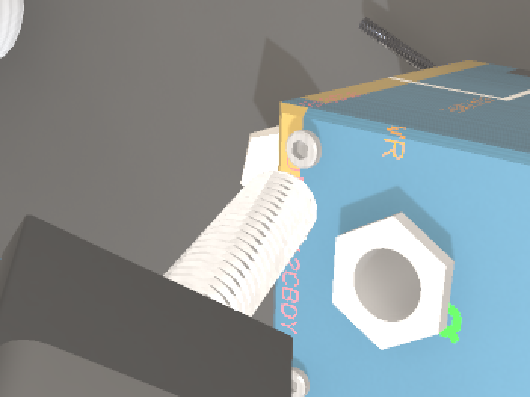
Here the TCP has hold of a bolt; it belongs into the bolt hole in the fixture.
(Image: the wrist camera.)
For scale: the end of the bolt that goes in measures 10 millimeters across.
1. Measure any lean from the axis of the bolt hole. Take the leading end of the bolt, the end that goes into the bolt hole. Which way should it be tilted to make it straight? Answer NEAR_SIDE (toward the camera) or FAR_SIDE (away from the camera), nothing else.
NEAR_SIDE
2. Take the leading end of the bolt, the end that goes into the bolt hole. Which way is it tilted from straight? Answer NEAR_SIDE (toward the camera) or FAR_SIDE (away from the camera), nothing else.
FAR_SIDE
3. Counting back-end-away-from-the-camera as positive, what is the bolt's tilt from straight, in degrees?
-11 degrees
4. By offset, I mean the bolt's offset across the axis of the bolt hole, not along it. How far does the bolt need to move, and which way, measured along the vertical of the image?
15.7 mm toward the bottom
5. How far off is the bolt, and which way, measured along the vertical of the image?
15.7 mm toward the top
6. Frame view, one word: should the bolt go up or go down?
down
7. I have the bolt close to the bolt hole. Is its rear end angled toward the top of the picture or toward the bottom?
Bottom
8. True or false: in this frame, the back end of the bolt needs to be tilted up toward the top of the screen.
True
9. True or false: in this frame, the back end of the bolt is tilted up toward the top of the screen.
False
